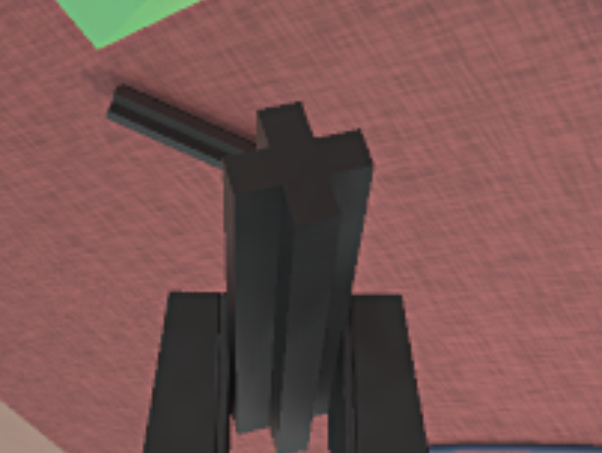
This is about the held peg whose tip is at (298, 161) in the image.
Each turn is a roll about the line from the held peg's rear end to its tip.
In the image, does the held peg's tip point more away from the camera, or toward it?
toward

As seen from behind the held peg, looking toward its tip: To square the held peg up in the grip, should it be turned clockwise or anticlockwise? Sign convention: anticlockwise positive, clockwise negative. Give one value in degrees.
+15

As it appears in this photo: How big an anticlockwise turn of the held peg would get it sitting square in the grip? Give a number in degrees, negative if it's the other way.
-15

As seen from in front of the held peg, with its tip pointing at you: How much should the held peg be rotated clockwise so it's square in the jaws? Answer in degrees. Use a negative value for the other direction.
+15
